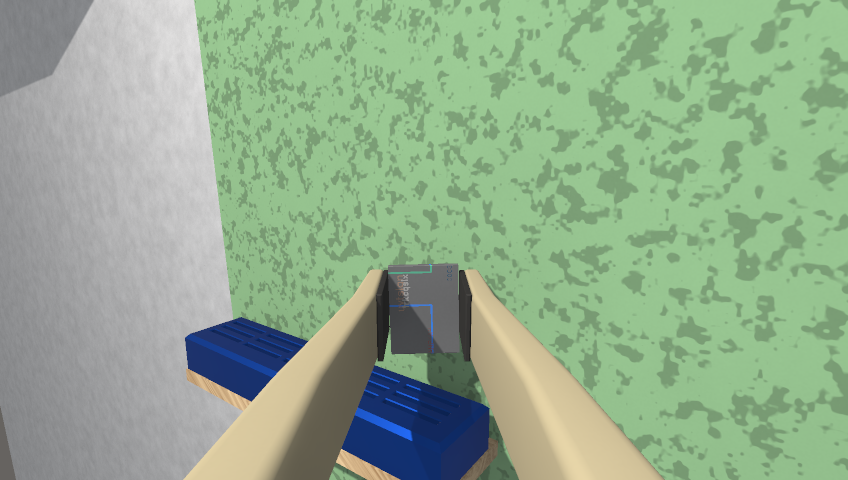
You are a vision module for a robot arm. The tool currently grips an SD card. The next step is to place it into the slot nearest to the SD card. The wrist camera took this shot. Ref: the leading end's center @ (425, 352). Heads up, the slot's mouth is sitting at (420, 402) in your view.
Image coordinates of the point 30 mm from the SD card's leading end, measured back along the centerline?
(423, 270)

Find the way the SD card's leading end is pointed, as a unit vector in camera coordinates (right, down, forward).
[0.03, 0.98, 0.18]

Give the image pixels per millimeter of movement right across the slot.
2.8

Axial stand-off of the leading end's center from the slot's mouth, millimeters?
19.5 mm

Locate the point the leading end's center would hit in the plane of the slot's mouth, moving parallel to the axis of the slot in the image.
(425, 402)

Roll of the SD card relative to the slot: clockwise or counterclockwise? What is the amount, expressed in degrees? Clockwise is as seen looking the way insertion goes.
counterclockwise, 36°

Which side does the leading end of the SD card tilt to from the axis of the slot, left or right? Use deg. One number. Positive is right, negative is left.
2
